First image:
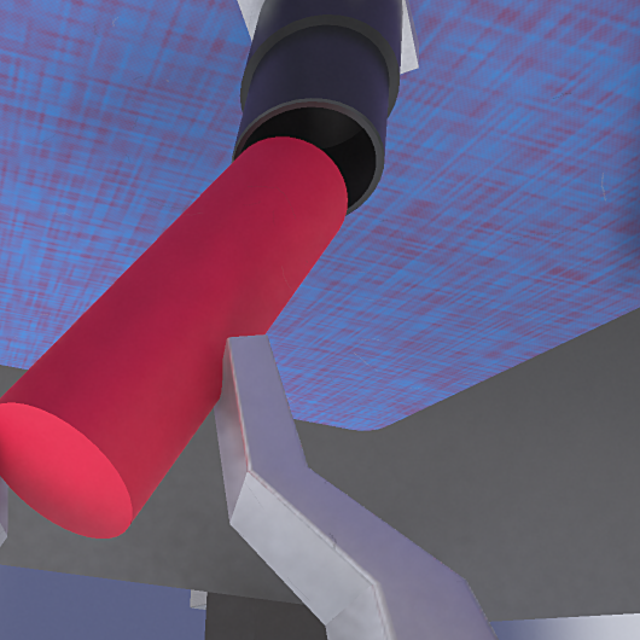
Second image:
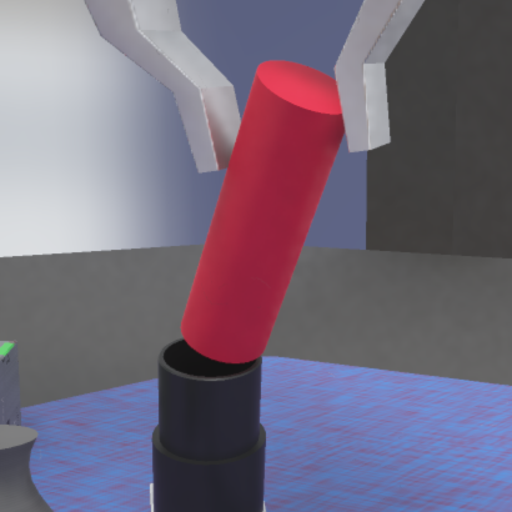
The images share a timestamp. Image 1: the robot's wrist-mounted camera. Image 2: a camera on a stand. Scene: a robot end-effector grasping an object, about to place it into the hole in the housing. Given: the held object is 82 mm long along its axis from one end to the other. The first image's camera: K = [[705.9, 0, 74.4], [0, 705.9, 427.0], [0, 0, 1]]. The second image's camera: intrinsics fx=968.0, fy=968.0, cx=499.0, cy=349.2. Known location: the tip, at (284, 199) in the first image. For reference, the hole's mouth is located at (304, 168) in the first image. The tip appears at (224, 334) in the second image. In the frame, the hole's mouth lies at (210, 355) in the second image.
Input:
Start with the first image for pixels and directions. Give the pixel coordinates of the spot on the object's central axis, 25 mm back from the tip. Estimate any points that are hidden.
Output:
(230, 262)

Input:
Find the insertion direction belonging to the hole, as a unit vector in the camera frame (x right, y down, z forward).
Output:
[0.27, -0.81, 0.53]

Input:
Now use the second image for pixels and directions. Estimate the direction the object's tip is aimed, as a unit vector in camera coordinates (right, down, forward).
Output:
[-0.40, 0.74, 0.54]

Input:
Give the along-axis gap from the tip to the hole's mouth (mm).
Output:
6.2 mm

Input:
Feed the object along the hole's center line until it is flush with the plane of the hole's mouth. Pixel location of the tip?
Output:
(223, 353)

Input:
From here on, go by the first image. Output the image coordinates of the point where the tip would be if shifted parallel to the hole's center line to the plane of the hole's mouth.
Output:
(287, 179)

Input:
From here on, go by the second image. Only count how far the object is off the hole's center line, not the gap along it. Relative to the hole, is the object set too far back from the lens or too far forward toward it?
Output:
Too far back from the lens, 1.7 mm.

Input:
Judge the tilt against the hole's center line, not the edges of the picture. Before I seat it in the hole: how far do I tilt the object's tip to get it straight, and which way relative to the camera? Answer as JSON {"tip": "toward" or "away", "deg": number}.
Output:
{"tip": "toward", "deg": 14}

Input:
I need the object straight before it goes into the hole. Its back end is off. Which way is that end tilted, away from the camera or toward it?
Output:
Toward the camera.

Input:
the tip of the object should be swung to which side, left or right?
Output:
right

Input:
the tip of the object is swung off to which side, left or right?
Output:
left

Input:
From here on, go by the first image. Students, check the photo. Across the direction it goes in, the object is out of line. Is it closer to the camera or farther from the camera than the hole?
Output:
Farther

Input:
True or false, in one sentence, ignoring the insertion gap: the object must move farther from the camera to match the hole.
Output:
False, it must not move farther from the camera.
